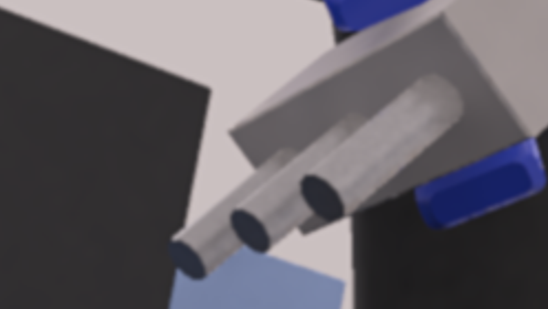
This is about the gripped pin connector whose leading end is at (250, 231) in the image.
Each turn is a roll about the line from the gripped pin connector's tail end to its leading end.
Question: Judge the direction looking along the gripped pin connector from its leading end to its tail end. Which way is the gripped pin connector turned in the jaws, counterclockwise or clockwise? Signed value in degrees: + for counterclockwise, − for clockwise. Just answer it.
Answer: 16.3
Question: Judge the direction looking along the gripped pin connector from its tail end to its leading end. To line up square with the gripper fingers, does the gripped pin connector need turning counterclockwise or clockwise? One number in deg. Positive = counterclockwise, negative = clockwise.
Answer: 16.3
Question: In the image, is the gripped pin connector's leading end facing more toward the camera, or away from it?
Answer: toward
